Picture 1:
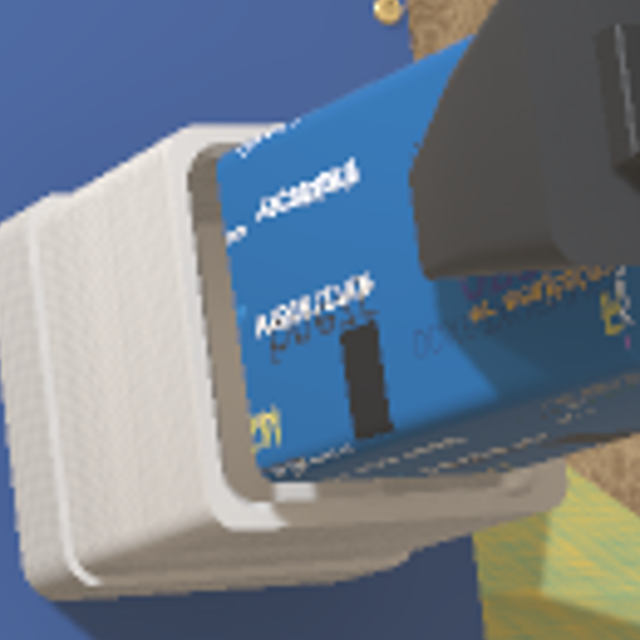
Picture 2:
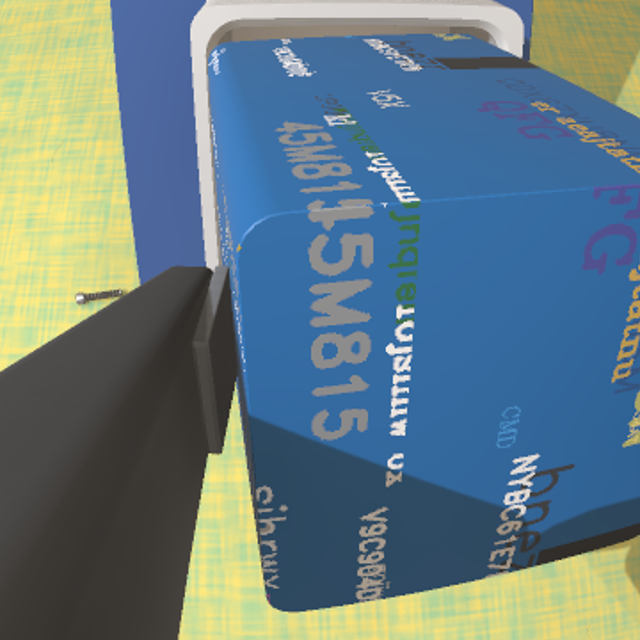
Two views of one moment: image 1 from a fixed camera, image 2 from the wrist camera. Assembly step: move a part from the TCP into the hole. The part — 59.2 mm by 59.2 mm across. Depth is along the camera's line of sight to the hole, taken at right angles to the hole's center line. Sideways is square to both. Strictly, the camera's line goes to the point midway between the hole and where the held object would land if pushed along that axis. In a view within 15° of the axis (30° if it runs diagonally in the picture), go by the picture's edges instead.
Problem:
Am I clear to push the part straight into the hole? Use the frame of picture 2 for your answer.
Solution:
No. Tilt the part's rear end 7.3 deg left, pivoting on its leading end. Move the part 2.2 mm right. Then push it straight in.
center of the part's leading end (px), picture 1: (371, 313)
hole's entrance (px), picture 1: (370, 320)
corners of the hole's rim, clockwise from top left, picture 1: (193, 154), (500, 145), (543, 483), (235, 502)
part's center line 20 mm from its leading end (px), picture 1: (449, 284)
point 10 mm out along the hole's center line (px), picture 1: (402, 307)
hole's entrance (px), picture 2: (358, 163)
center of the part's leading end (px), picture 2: (350, 168)
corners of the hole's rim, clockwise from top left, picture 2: (213, 29), (502, 29), (479, 279), (228, 285)
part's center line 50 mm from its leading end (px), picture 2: (418, 277)
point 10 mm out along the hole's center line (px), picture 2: (363, 179)
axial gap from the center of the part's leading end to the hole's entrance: 4.2 mm
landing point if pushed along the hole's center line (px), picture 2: (348, 162)
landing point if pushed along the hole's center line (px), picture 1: (358, 319)

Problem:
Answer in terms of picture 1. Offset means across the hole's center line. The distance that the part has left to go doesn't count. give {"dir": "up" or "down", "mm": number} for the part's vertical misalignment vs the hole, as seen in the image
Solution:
{"dir": "up", "mm": 1.0}
